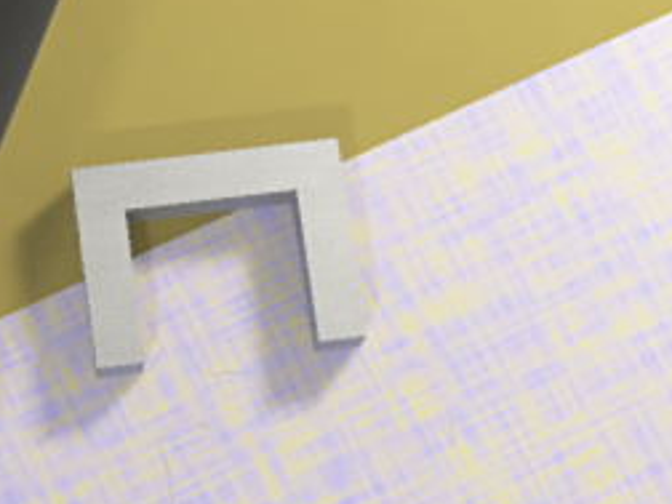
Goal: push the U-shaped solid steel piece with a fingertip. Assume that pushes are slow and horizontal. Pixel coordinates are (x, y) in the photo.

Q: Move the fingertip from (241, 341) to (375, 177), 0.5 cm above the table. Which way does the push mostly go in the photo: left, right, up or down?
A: up

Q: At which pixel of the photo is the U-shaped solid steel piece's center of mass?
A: (213, 236)

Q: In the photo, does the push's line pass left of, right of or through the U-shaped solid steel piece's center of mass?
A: Right of it

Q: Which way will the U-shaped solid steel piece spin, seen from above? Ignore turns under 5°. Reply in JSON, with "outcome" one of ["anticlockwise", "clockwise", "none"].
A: {"outcome": "anticlockwise"}
